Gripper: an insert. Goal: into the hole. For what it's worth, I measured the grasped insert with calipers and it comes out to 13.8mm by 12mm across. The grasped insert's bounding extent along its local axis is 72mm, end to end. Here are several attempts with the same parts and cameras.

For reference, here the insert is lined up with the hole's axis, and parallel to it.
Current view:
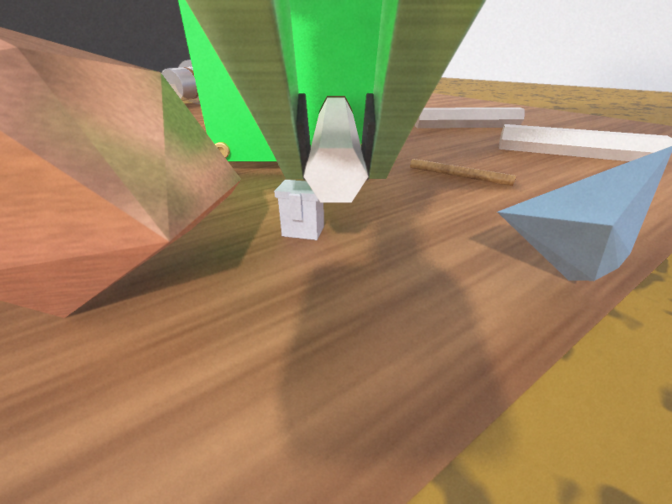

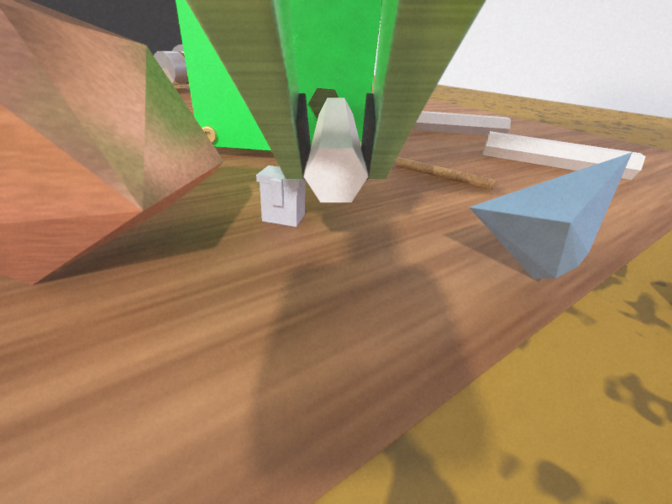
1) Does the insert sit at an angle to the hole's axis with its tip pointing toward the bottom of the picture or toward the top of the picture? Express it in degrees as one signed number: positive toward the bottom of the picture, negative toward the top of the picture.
0
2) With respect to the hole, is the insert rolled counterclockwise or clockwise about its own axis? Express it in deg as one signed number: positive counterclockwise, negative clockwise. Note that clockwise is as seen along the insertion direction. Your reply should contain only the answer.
4
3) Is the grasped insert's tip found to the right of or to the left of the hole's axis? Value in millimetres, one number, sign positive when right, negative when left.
4.5
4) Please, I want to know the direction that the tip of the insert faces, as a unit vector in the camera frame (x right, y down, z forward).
[0.00, -0.55, 0.84]

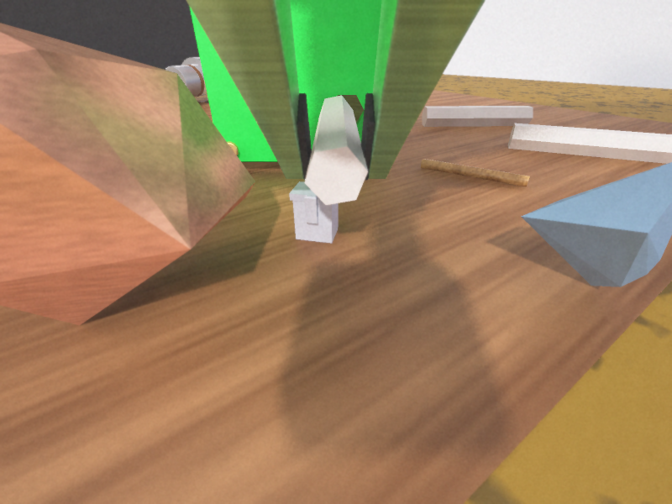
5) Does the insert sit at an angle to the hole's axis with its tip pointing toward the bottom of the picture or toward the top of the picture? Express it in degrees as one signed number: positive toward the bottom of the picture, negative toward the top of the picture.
0
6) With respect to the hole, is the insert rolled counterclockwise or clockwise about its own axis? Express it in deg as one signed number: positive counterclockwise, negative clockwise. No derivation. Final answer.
11
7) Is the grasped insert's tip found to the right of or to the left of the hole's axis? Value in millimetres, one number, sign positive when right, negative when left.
-4.4
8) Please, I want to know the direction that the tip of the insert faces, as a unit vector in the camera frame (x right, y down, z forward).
[0.00, -0.55, 0.83]

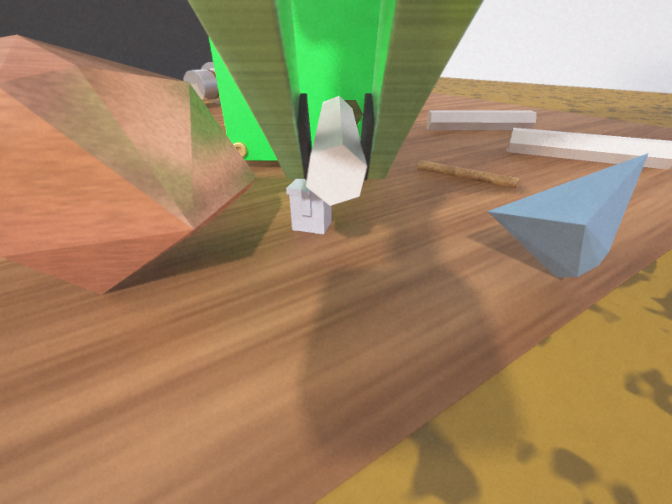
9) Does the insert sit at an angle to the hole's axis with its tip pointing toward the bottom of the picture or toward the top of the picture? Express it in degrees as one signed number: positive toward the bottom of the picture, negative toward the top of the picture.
0
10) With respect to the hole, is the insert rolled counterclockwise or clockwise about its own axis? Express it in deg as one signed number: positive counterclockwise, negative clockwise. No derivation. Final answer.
19
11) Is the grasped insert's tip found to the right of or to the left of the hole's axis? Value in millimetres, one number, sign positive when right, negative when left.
-4.3
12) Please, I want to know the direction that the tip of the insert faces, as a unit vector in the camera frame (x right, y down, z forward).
[0.00, -0.55, 0.84]

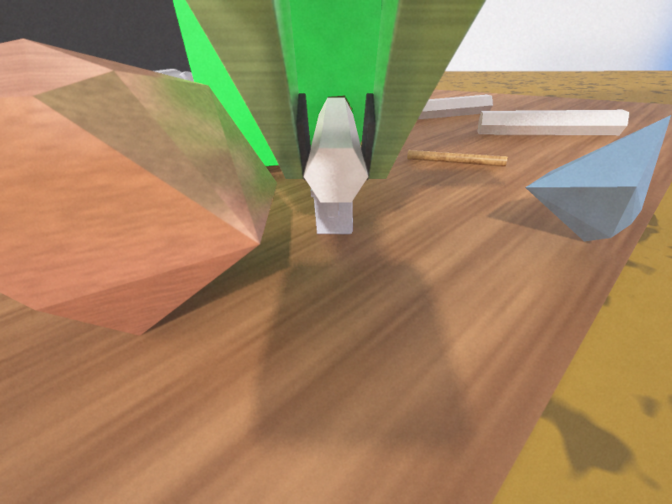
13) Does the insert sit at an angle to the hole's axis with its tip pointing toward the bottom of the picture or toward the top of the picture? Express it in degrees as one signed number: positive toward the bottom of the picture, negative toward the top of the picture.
0
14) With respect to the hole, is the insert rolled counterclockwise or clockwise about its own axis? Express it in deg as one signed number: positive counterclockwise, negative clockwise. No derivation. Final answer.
-3
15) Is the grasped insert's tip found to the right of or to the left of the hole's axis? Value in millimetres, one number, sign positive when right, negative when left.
-1.9
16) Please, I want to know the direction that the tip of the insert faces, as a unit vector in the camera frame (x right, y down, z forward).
[0.00, -0.55, 0.84]
